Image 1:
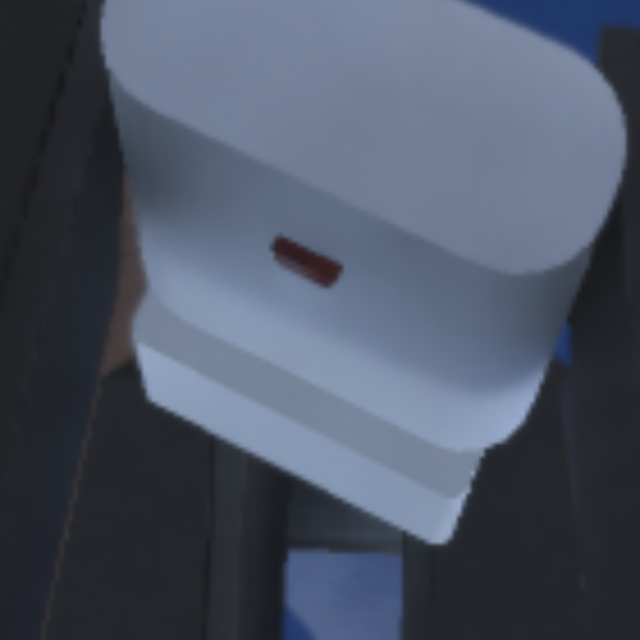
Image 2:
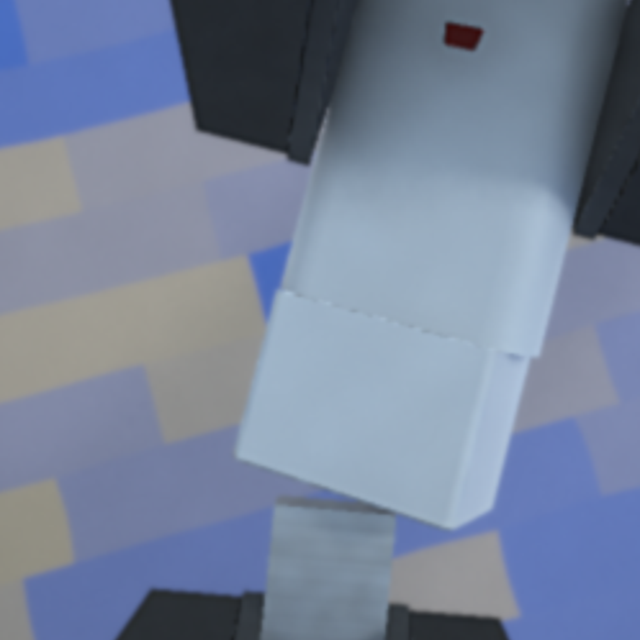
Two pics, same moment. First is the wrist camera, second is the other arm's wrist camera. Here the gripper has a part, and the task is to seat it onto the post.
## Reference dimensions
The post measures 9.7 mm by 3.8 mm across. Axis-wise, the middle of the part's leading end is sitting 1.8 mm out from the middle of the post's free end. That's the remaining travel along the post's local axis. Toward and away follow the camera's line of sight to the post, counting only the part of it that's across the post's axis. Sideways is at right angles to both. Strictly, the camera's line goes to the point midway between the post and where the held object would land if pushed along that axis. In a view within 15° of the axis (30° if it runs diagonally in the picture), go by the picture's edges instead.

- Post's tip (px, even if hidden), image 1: [307, 358]
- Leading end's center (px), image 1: [339, 356]
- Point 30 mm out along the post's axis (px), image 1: [212, 199]
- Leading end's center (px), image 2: [364, 485]
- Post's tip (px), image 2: [336, 505]
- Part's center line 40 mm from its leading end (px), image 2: [487, 12]
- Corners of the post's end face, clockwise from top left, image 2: [277, 494], [395, 505], [396, 515], [274, 505]
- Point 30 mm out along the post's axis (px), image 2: [372, 137]
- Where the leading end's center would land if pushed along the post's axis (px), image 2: [362, 508]
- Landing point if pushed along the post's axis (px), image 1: [344, 363]
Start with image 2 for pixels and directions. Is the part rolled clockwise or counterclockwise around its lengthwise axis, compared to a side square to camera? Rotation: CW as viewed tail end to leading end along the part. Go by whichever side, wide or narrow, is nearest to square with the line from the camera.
Clockwise
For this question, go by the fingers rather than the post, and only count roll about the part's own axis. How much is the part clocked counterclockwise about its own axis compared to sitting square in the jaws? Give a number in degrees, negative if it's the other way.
-20
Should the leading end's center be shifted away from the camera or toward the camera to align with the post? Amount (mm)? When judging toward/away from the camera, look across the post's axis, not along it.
Away, 0.2 mm
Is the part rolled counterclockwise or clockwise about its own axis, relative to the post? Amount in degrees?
Clockwise, 20 degrees
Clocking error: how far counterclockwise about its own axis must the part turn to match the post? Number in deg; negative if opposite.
20
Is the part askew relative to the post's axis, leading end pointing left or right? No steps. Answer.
Left
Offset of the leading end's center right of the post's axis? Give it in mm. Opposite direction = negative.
2.2
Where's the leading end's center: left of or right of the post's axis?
Right
